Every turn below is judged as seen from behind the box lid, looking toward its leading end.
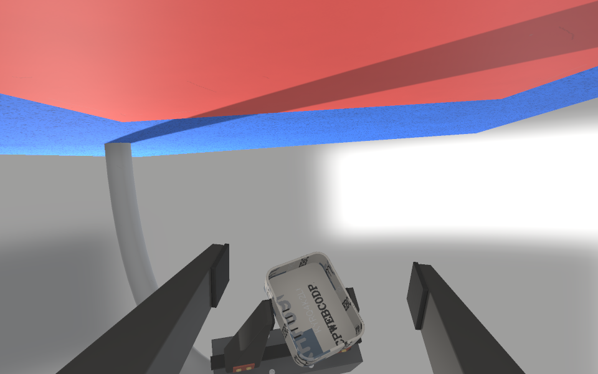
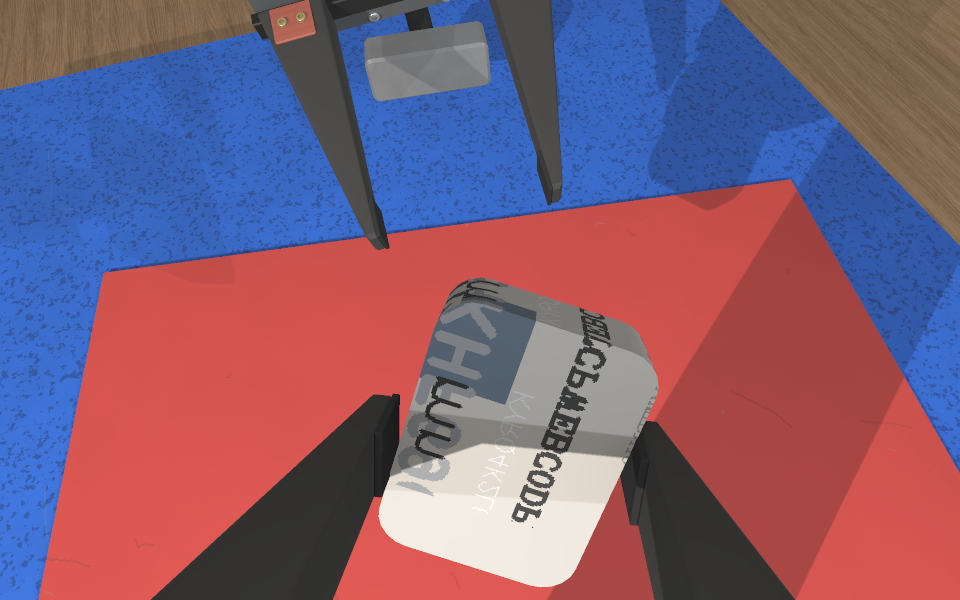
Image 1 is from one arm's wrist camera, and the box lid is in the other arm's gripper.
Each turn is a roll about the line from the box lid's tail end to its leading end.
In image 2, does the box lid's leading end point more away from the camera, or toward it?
away
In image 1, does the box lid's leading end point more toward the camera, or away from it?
toward
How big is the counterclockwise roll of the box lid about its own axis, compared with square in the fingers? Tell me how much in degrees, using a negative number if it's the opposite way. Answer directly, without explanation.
-14
